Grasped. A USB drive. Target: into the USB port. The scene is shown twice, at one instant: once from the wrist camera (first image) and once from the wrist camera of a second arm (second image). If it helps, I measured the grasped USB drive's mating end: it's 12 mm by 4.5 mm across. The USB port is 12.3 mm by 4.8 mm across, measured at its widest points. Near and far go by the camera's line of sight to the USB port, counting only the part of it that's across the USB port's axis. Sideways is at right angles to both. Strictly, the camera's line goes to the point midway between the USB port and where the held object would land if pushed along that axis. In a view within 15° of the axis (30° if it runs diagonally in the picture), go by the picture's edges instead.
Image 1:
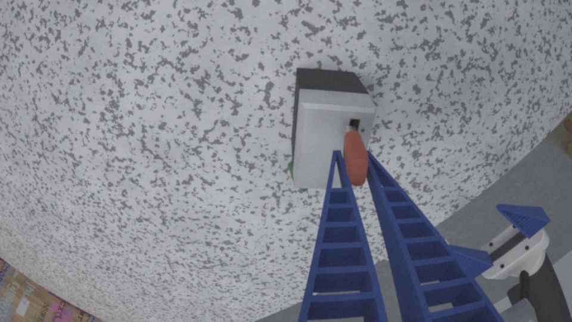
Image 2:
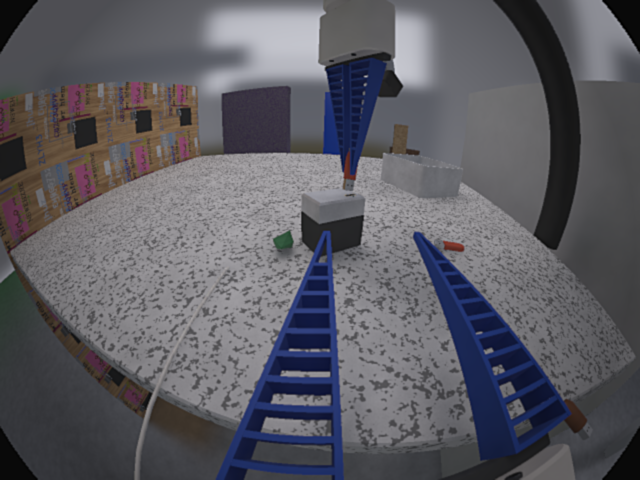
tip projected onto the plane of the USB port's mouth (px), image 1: (347, 132)
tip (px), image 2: (347, 190)
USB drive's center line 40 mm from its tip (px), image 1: (358, 171)
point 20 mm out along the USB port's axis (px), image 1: (361, 151)

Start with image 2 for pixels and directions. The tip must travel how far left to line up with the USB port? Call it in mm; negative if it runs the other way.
-3

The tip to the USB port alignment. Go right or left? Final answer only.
right
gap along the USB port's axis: 5 mm
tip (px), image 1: (349, 137)

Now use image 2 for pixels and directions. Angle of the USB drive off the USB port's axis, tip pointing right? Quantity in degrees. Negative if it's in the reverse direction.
-4.7
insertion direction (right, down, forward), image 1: [0.00, -0.60, 0.80]
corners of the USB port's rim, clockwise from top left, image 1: (350, 118), (359, 119), (355, 139), (347, 139)
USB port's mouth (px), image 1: (353, 129)
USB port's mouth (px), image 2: (350, 195)

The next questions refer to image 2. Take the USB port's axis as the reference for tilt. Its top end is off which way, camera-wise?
Away from the camera.

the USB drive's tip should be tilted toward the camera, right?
no
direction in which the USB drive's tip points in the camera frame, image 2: [-0.14, 0.95, 0.27]
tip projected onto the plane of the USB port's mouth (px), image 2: (347, 194)
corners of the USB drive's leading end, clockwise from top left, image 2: (342, 189), (350, 190), (353, 191), (344, 190)
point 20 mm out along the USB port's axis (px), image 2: (351, 176)

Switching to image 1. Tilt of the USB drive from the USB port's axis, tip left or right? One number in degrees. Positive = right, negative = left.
1.3
